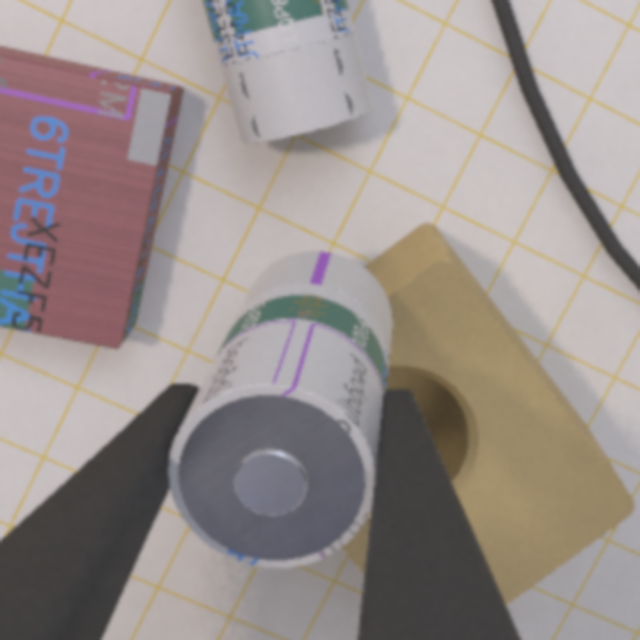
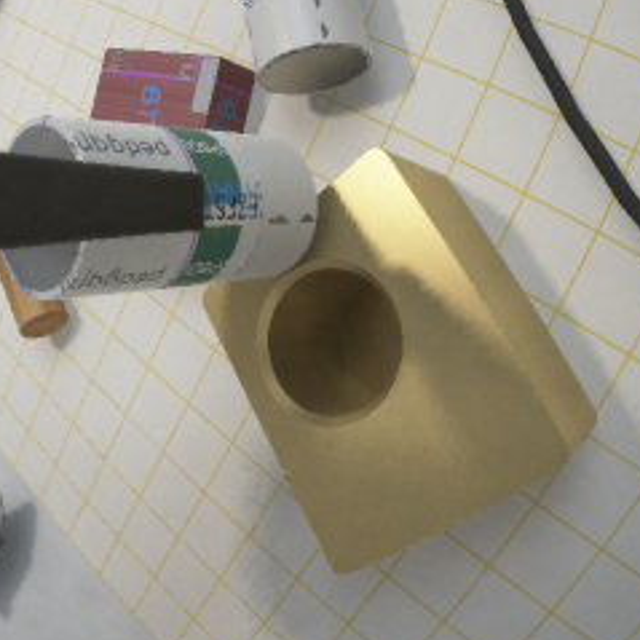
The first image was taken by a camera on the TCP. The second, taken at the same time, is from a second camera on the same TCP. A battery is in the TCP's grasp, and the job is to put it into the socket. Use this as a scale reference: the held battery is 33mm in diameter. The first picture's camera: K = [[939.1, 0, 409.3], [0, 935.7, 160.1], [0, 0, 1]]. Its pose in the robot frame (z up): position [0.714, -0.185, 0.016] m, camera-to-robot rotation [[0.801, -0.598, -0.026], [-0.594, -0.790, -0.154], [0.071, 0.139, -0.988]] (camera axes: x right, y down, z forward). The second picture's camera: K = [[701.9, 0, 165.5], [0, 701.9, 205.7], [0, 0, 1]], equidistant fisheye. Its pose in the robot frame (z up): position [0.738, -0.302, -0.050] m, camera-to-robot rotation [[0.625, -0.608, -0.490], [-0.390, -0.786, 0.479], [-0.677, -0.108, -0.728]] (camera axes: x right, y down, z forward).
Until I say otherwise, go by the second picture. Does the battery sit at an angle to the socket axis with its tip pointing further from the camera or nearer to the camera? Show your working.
Tip at (261, 206)
10 mm back along its center line: (232, 206)
If it were straight, that would be at (236, 201)
The difference has a component of 3.3 px further from the camera
At about 3.55 px/mm, that's 3.3 / 3.55 = 0.9 mm
Its back end leans asin(0.9 / 10) = 5° that way, so its tip points nearer to the camera
=> nearer
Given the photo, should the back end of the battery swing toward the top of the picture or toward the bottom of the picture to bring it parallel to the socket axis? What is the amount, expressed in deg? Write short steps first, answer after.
Tip at (261, 206)
10 mm back along its center line: (232, 206)
If it were straight, that would be at (236, 201)
The difference has a component of 5.0 px toward the bottom of the picture
At about 4.45 px/mm, that's 5.0 / 4.45 = 1.1 mm
Its back end leans asin(1.1 / 10) = 6° that way, so its tip points toward the top of the picture
=> up, 6 deg
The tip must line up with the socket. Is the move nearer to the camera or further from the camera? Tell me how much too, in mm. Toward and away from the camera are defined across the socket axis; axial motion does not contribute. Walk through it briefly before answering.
The second picture: tip at (261, 206), socket at (325, 343)
The first picture: tip at (317, 320), socket at (397, 444)
Let g be the gap along the axis, d the offset away from the second picture's camera, and s the offset downward in the second picture
s ≈ -30.2 mm
In the second picture it looks 11.5 mm out along the axis: 0.5 g + 0.85 d + 0.17 s = 11.5
In the first picture it looks -13.8 mm across the axis (right is positive): -0.99 d - 0.14 s = -13.8
Solving: g = 2.3 mm, d = 18.2 mm
=> nearer, 18.2 mm
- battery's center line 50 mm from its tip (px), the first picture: (282, 442)
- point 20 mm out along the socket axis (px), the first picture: (402, 486)
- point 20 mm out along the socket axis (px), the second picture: (275, 348)
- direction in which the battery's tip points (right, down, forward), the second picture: [0.75, 0.00, 0.67]
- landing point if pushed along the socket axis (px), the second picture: (267, 207)
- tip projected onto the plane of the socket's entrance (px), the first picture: (317, 317)
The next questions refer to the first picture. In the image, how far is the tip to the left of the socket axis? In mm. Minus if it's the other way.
16.6
